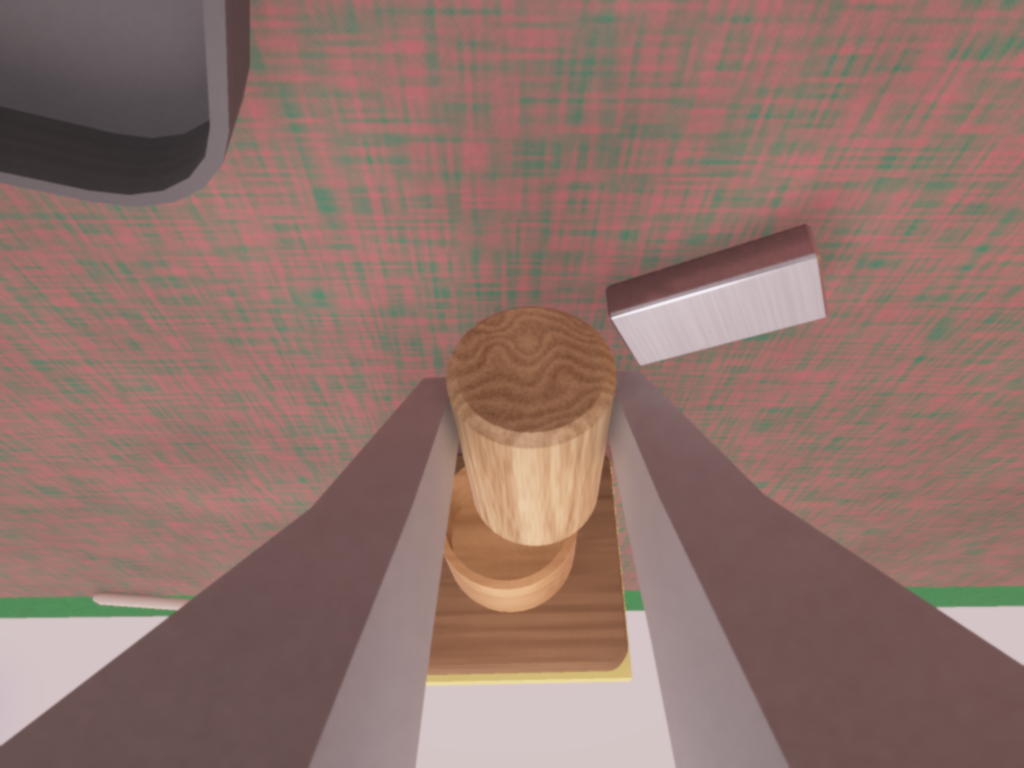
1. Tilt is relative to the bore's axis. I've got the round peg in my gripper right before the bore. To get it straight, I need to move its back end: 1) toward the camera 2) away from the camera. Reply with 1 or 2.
1
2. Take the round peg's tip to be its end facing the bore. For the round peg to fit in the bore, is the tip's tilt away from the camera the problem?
No
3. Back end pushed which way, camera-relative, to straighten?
Toward the camera.
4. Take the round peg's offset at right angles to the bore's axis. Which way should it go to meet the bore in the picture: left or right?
Left
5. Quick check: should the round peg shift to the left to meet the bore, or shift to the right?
It should shift to the left.
